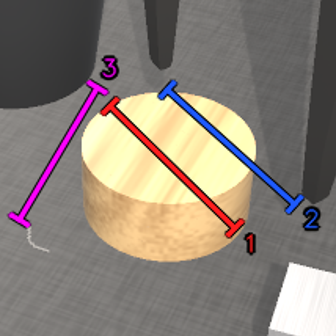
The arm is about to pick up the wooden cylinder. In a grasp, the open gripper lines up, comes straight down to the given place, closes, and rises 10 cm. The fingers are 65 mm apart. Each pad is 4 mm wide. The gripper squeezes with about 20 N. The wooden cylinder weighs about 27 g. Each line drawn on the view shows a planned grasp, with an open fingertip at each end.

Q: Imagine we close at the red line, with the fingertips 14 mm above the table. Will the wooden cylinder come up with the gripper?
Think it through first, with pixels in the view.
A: Open fingertips: (110, 106) and (234, 228)
Way in: clear.
The fingers overlap it by 8 mm from their tips.
Width at the pads: 49 mm
Once gripped, the pads press on it head-on.
Weight: about 27 g
Center of mass: (167, 173), 1 mm horizontally from the middle of where it's gripped
The pads can hold that.
Answer: Yes.
